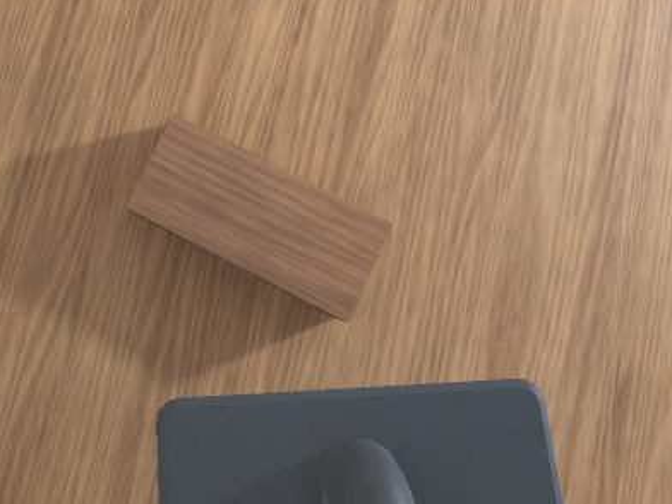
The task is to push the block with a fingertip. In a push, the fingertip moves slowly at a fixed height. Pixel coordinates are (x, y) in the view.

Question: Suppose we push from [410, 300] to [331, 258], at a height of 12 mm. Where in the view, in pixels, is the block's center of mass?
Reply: [255, 217]

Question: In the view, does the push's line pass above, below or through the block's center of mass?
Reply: Through it

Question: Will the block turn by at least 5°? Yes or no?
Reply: No
